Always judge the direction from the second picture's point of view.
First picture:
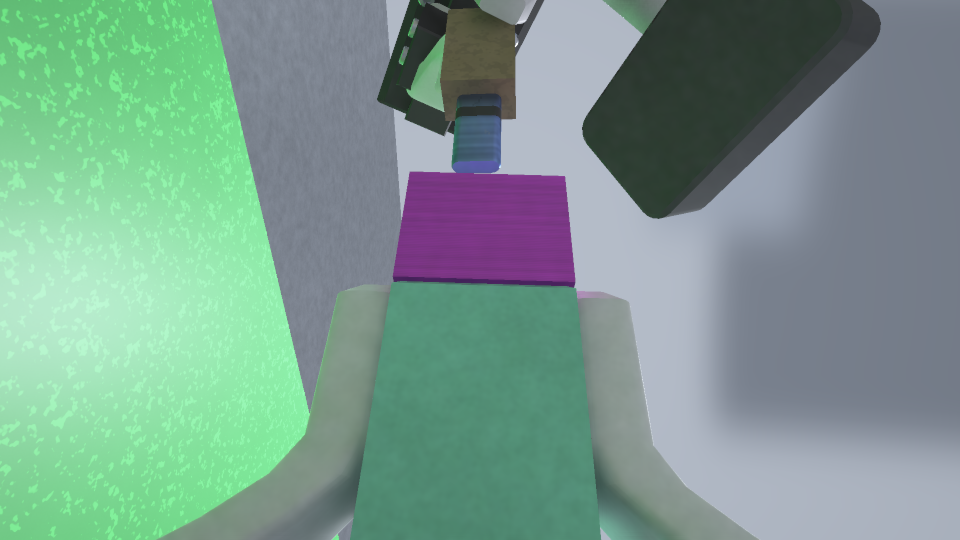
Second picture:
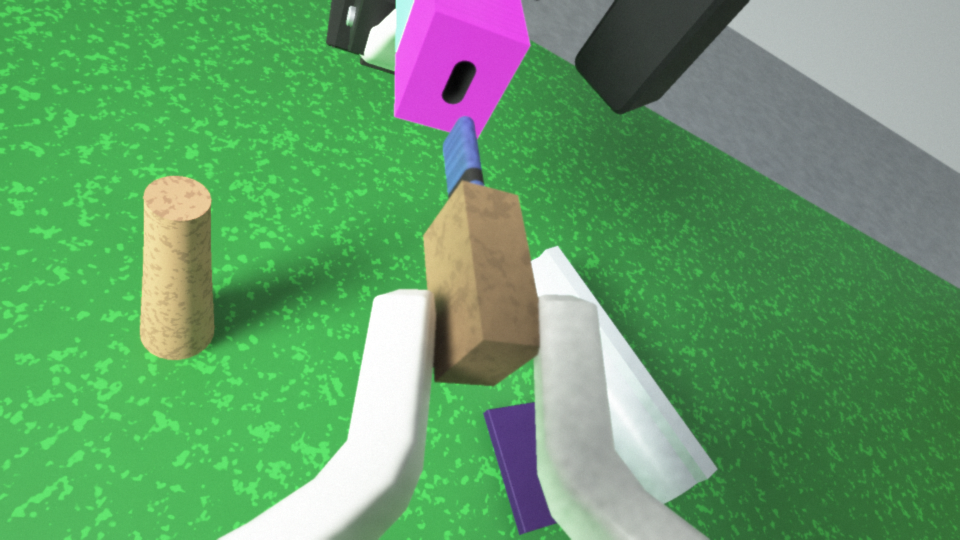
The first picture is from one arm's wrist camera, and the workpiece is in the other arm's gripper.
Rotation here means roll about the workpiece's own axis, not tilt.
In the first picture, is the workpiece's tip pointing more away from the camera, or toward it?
toward
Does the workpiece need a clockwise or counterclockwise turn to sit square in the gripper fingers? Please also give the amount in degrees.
28 degrees counterclockwise
